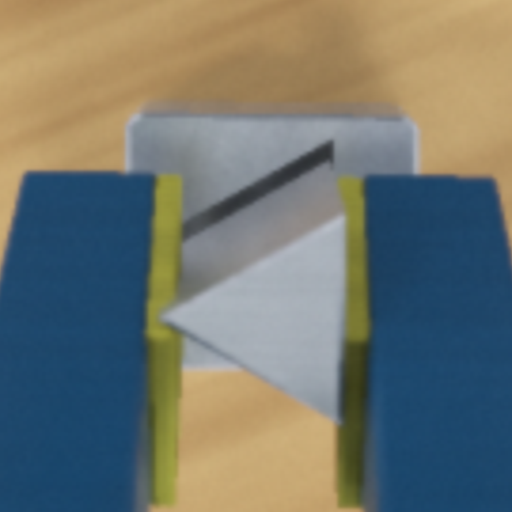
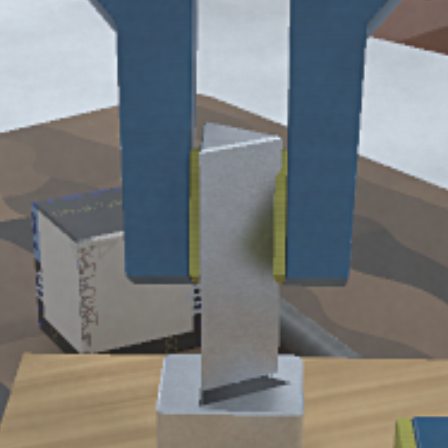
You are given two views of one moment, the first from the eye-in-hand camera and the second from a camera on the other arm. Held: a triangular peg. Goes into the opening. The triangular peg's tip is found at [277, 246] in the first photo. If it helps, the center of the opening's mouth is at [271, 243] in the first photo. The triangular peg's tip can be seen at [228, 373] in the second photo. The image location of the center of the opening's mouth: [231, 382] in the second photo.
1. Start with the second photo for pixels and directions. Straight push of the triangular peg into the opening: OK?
Yes. It's lined up and straight, so push it straight in.
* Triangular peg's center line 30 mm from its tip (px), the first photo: [281, 300]
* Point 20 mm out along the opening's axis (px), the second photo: [231, 266]
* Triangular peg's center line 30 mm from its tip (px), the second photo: [228, 194]
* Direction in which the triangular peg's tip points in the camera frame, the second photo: [0.01, 0.85, 0.53]
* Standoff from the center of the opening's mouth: 1.6 mm
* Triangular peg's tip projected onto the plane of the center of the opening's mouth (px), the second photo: [228, 382]
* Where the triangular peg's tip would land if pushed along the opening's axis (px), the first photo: [277, 244]
